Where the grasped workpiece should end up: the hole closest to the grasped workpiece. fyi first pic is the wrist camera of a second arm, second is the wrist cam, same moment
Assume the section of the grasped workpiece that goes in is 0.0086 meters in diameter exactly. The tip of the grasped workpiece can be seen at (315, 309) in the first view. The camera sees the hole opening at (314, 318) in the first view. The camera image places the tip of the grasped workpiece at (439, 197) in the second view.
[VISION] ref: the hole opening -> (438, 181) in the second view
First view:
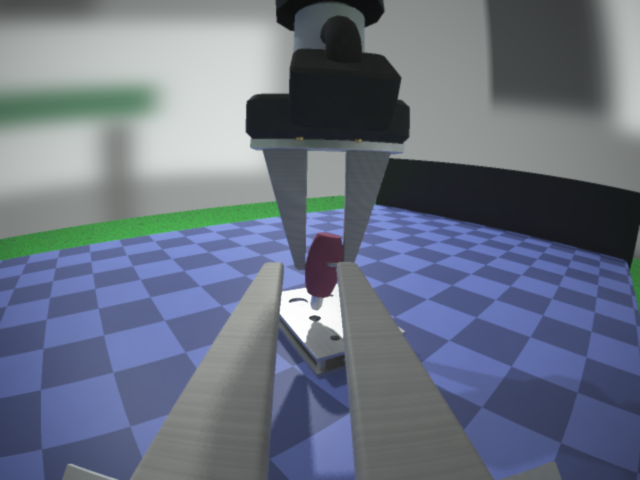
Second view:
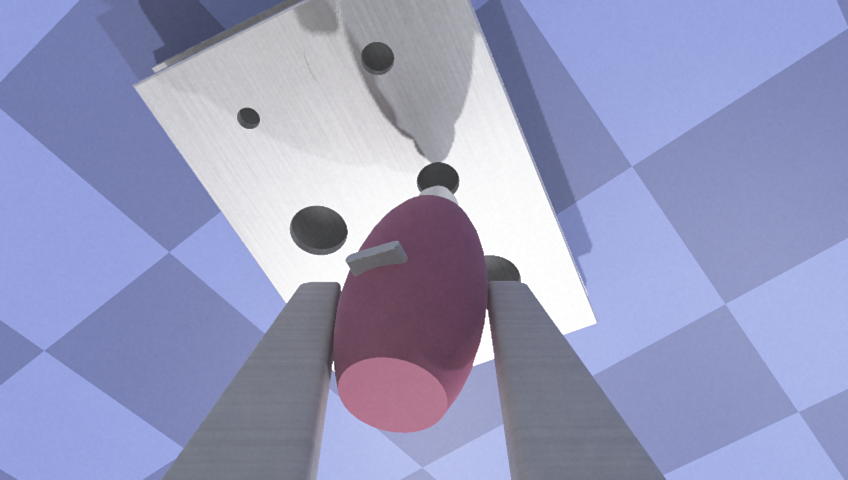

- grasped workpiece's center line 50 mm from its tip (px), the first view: (328, 237)
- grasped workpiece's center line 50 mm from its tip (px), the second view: (394, 387)
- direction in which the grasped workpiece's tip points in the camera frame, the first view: [-0.18, 0.97, 0.17]
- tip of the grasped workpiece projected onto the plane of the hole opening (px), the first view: (314, 318)
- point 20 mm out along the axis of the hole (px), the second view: (441, 230)
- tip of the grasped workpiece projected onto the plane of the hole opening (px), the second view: (437, 181)

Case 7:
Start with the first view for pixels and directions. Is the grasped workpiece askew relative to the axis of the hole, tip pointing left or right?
left

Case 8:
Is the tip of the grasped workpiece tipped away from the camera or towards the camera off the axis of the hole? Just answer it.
towards

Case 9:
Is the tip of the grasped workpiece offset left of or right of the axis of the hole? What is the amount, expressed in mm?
right, 0.1 mm
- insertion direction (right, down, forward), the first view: [-0.02, 0.96, 0.26]
